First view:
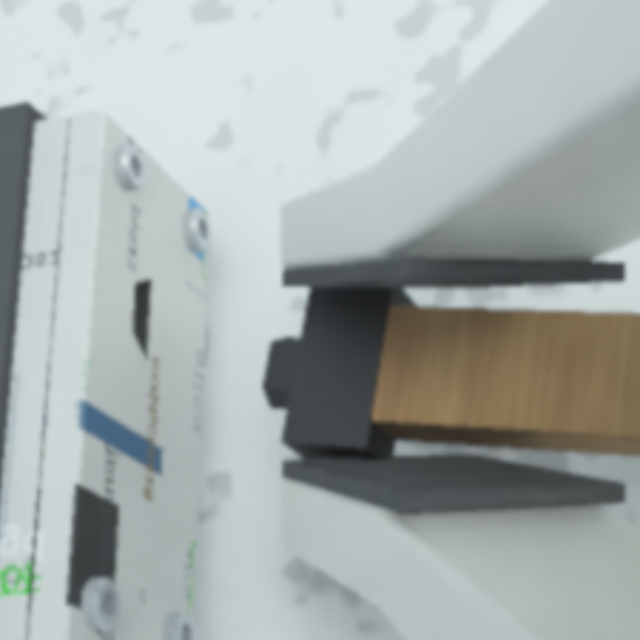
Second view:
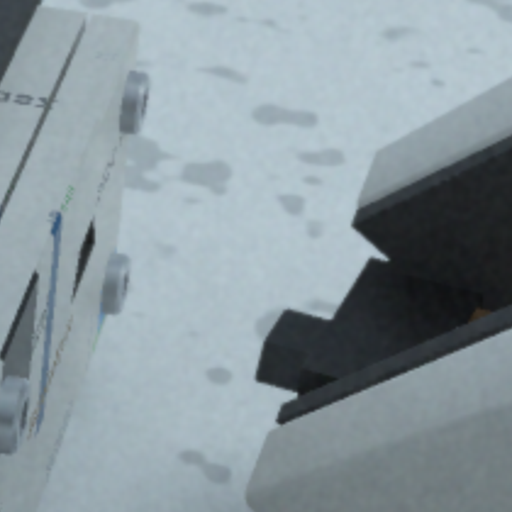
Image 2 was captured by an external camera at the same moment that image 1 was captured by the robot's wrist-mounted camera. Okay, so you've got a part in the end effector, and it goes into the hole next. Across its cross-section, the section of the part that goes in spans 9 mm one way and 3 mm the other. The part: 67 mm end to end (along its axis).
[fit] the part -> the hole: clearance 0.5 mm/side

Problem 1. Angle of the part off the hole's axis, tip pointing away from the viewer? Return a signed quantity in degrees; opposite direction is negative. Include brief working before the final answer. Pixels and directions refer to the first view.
If it were straight, the part would be seen about 68° from end-on
It's seen about 65° from end-on
Its tail end leans 68 - 65 = 3° toward the viewer, so its tip points away from the viewer
Answer: +3
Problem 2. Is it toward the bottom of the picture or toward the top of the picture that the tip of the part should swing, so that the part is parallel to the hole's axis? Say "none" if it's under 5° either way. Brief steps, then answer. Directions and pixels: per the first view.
Tip at (270, 367)
30 mm back along its center line: (519, 379)
If it were straight, that would be at (521, 333)
The difference has a component of 45.0 px toward the bottom of the picture
At about 9.14 px/mm, that's 45.0 / 9.14 = 4.9 mm
Its tail end leans asin(4.9 / 30) = 9° that way, so its tip points toward the top of the picture
Answer: down
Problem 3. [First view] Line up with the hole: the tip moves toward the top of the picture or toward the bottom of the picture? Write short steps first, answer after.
Tip at (270, 367), hole at (141, 313)
Gap along the axis ≈ 17.6 mm
Pushed straight in, it lands at (135, 386)
Its miss has a component of 71.7 px toward the bottom of the picture
Scale that way ≈ 8.25 px/mm
Offset = 71.7 / 8.25 = 8.7 mm
Answer: up
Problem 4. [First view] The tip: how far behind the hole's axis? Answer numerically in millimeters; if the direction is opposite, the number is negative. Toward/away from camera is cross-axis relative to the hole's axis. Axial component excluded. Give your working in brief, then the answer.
The first view: tip at (270, 367), hole at (141, 313)
The second view: tip at (272, 339), hole at (85, 253)
Let g be the gap along the axis, d the offset away from the first view's camera, and s the offset downward in the first view
s ≈ 8.7 mm
In the first view it looks 13.7 mm out along the axis: 0.89 g + 0.45 d - 0.01 s = 13.7
In the second view it looks 4.5 mm across the axis (down is positive): 0.59 d + 0.81 s = 4.5
Solving: g = 17.7 mm, d = -4.3 mm
Answer: -4.3
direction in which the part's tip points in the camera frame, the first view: [-0.93, -0.03, 0.37]
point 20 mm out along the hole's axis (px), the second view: (314, 291)
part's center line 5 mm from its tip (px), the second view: (329, 355)
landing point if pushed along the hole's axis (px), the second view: (64, 304)
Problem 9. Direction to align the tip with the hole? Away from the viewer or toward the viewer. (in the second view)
away
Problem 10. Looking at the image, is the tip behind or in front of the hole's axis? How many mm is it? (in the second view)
8.6 mm in front
